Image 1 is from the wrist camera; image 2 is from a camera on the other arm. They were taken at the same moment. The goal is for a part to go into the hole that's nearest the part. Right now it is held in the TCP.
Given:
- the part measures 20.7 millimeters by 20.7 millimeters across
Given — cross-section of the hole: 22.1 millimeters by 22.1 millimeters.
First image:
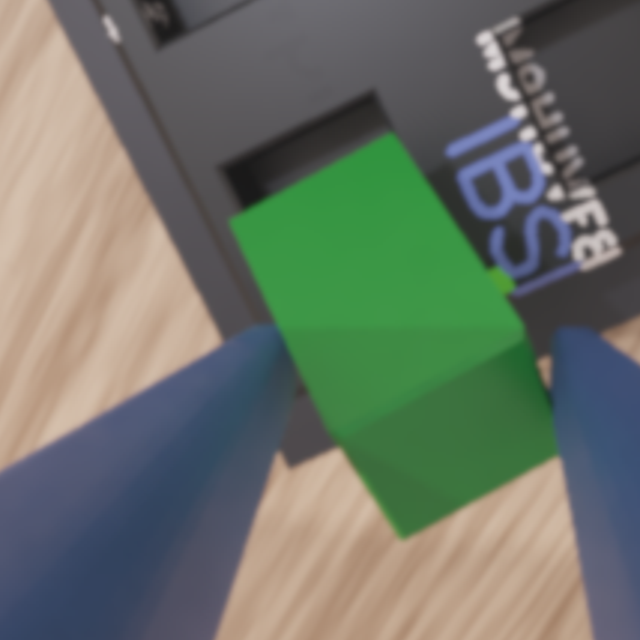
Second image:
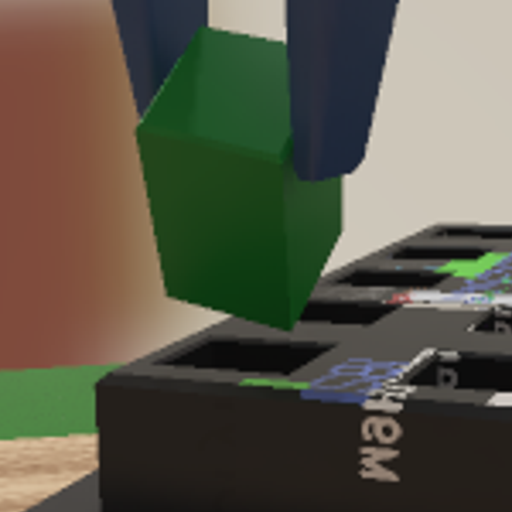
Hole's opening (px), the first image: [333, 211]
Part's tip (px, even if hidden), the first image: [341, 235]
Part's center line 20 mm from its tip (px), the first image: [402, 342]
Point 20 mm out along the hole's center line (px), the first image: [301, 229]
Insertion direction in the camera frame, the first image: [0.10, -0.25, 0.96]
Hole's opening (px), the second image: [246, 353]
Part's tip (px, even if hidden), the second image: [254, 267]
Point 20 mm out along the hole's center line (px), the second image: [245, 229]
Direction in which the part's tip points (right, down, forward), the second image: [0.17, 0.51, 0.84]
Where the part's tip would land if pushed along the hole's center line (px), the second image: [255, 358]
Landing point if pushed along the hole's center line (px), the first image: [361, 222]

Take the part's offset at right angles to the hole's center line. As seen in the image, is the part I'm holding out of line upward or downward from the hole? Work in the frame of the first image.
downward

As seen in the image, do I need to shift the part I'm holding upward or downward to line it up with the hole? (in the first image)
upward

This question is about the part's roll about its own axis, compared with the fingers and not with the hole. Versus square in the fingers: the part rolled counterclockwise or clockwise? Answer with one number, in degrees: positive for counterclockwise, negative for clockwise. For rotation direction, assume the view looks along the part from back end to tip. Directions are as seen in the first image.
18

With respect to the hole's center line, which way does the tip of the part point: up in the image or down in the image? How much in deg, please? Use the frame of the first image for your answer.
29° up

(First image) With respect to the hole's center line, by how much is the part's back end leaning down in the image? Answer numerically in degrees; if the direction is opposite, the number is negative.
29

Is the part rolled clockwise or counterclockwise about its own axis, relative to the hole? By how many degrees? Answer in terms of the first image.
2° clockwise

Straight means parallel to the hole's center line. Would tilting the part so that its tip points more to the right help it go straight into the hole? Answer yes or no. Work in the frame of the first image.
yes

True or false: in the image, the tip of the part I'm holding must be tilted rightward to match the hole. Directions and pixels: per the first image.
True

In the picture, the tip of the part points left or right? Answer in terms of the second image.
right

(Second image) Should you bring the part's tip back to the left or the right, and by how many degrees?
The left, 3°

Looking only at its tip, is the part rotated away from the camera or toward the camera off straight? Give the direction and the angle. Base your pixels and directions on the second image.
Away from the camera, 41°

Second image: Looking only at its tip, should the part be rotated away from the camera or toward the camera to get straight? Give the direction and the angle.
Toward the camera, 41°
